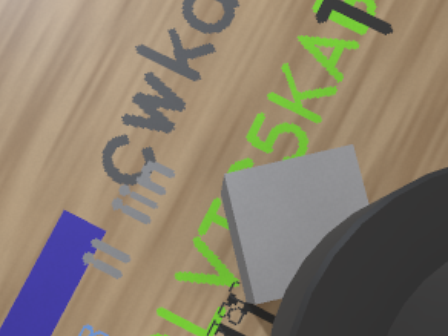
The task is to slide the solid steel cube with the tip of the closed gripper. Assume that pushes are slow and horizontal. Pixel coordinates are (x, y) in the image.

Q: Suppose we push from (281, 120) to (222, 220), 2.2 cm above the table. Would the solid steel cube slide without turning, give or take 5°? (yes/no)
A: no
